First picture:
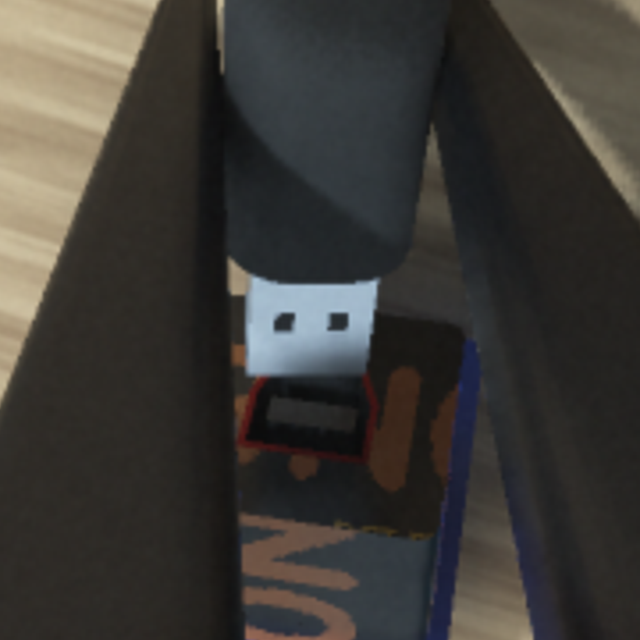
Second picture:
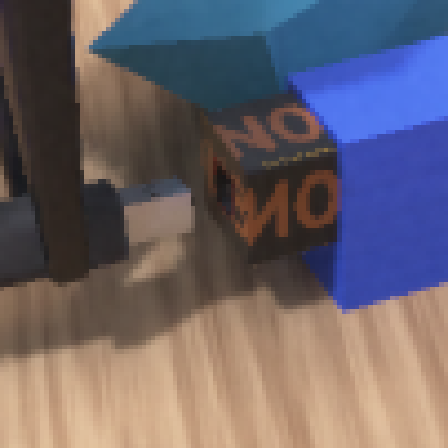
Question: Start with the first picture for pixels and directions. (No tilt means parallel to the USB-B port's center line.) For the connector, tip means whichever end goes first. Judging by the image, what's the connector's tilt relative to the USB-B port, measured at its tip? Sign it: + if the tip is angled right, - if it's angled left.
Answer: -3°

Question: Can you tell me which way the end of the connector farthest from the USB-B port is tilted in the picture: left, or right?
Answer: Right

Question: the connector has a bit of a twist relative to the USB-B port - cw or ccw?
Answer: ccw

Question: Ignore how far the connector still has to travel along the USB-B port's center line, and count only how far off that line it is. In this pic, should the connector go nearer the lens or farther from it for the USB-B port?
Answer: Nearer

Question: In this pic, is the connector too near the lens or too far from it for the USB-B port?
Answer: Too far

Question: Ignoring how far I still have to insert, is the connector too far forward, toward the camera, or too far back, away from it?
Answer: It's too far back.

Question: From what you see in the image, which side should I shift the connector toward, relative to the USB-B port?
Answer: The right

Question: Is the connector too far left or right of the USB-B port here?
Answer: left
